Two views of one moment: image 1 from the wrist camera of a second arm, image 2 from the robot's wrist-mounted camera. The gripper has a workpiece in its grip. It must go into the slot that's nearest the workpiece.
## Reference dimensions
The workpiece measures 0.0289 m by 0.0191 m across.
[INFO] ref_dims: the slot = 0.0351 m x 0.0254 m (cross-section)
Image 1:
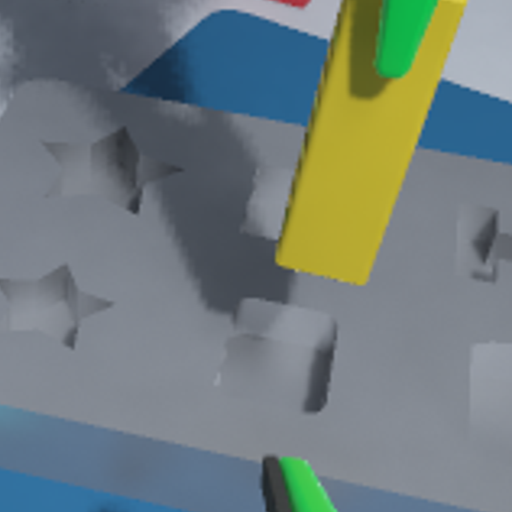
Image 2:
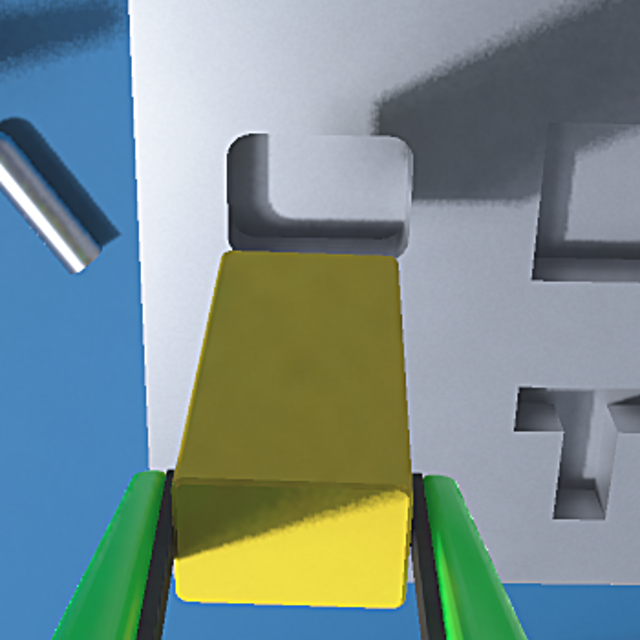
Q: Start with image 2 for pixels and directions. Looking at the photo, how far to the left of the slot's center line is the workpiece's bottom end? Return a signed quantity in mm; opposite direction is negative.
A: 2

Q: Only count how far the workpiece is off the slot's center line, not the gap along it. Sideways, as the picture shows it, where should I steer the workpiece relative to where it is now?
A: Further right

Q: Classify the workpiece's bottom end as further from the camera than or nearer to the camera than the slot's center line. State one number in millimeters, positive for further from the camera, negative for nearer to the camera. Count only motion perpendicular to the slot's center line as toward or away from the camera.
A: 4

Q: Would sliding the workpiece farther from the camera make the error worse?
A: Yes

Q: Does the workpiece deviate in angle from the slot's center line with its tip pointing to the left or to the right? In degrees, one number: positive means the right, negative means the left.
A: 2

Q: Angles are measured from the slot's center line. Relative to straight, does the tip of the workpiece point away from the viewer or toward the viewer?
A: toward

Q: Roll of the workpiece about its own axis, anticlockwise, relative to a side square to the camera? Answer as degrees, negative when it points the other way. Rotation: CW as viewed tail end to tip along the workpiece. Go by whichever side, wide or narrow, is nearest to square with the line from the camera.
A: 3
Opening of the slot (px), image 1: [278, 353]
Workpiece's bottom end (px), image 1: [327, 232]
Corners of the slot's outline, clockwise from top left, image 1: [237, 294], [339, 315], [324, 417], [212, 393]
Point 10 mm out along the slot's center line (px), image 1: [285, 322]
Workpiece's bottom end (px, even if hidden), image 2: [308, 304]
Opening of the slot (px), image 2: [319, 199]
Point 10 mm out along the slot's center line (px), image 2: [319, 218]
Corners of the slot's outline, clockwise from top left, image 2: [226, 133], [415, 137], [407, 262], [227, 259]
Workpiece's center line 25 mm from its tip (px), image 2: [303, 381]
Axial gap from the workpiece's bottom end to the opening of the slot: 39 mm
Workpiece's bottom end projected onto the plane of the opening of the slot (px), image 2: [308, 220]
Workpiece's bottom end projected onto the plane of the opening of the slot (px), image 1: [295, 362]

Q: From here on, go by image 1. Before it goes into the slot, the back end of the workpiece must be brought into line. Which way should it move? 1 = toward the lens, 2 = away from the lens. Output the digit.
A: 2

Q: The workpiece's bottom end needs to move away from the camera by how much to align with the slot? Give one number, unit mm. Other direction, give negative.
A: 2
